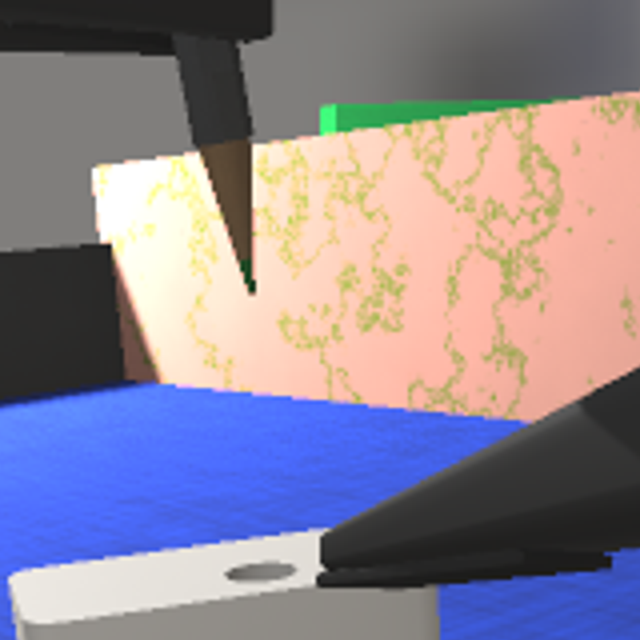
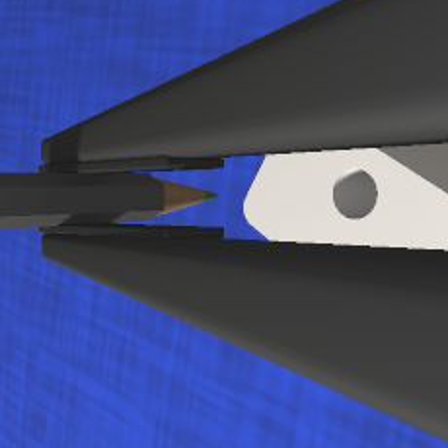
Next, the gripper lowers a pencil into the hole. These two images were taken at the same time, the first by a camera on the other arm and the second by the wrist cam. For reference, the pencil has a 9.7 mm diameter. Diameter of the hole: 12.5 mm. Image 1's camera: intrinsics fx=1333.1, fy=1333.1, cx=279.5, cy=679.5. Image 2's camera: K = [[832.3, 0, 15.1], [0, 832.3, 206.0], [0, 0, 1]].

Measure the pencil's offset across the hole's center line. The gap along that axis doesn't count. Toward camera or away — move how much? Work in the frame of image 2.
3.1 mm toward the camera.

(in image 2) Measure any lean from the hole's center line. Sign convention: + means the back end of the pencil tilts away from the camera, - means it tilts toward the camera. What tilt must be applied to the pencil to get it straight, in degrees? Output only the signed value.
+8

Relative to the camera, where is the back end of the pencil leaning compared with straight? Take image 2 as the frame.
Toward the camera

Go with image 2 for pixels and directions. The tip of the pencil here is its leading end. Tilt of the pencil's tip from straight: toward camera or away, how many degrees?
Away, 8°
